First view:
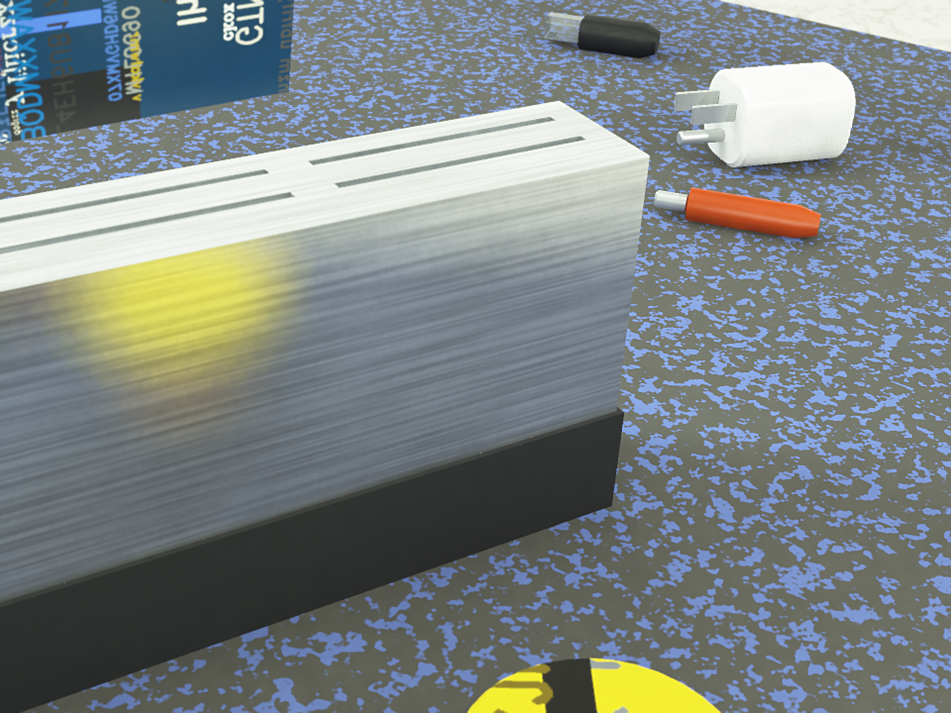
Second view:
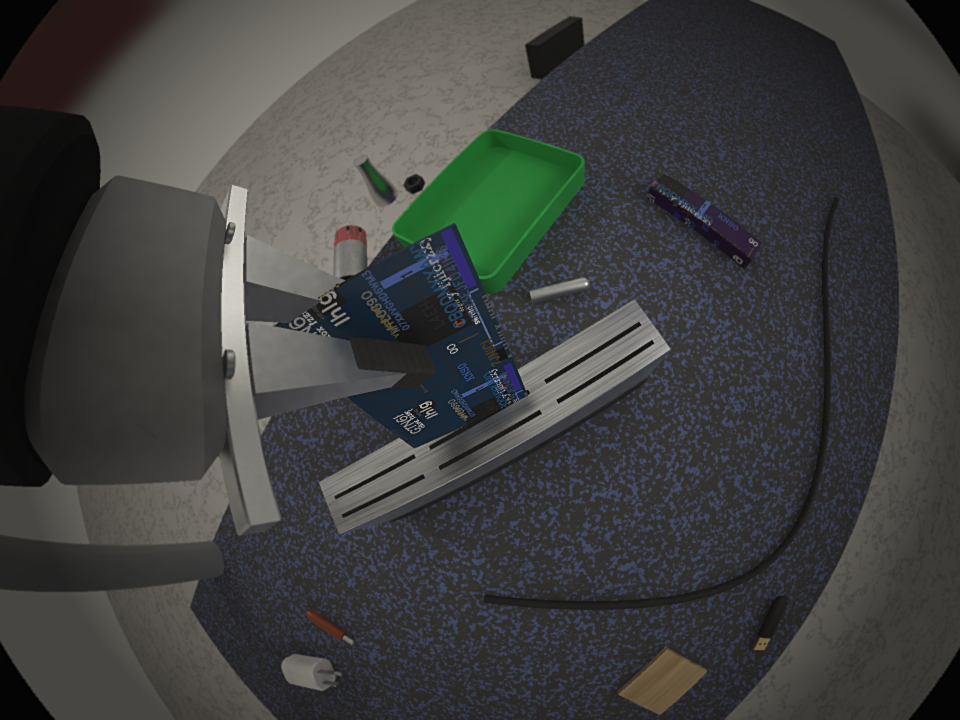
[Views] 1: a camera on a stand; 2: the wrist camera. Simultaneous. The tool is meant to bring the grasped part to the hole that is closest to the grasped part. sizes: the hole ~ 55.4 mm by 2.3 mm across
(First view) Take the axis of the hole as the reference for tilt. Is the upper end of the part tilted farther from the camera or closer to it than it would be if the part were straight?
closer
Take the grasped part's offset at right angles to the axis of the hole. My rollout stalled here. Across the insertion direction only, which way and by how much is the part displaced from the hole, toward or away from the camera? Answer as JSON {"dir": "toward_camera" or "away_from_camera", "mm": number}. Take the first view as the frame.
{"dir": "away_from_camera", "mm": 3}
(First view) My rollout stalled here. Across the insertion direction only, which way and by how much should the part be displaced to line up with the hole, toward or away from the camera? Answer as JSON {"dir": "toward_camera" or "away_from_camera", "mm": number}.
{"dir": "toward_camera", "mm": 3}
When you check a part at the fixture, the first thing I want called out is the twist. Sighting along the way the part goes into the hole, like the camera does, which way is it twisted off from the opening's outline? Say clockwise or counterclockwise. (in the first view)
clockwise
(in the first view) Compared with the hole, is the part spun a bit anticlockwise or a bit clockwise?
clockwise
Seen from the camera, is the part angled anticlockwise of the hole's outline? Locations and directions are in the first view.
No
